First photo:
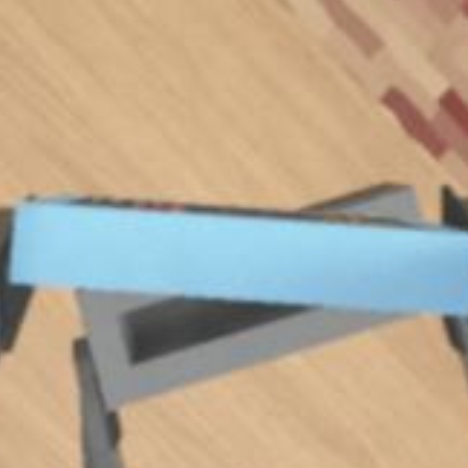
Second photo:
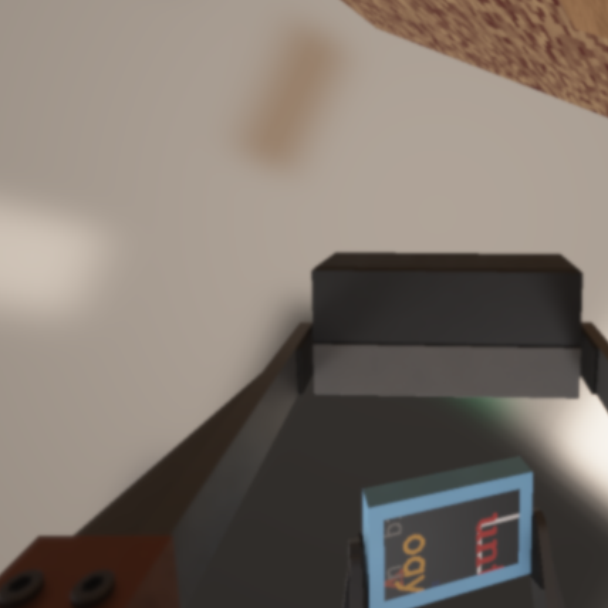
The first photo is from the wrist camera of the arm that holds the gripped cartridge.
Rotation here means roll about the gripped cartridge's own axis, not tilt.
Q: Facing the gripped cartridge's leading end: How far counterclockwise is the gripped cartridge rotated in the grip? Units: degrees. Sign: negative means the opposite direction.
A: 5.1
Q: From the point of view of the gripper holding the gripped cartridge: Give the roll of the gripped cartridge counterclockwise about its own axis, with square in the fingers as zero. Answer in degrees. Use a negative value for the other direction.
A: -5.1
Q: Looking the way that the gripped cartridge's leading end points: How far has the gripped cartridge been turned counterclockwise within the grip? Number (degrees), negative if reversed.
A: -5.1
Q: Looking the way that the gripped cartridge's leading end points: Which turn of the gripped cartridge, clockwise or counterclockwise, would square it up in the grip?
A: Counterclockwise
